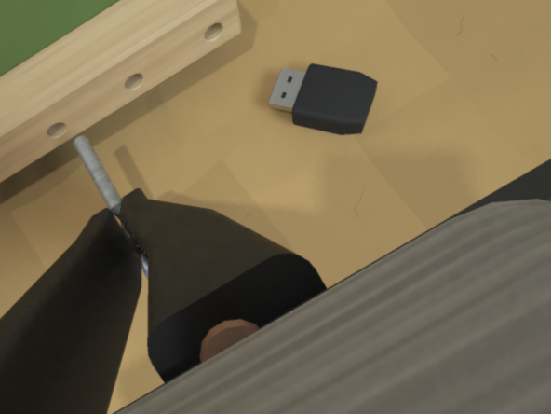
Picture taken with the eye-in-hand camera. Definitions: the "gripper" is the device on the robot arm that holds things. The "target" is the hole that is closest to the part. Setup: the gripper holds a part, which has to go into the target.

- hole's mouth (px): (56, 130)
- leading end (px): (79, 139)
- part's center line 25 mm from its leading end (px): (115, 204)
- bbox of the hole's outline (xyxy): [47, 123, 66, 137]
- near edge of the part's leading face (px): (77, 136)
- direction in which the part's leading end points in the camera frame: [-0.46, -0.82, 0.35]
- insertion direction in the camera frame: [-0.44, -0.79, 0.44]
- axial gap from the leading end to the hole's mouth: 10 mm
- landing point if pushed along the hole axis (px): (67, 116)
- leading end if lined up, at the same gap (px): (68, 153)
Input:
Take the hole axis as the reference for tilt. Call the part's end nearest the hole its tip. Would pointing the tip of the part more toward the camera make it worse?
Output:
Yes
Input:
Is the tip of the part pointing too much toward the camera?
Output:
Yes
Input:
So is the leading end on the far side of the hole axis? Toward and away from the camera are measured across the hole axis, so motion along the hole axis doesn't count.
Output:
no
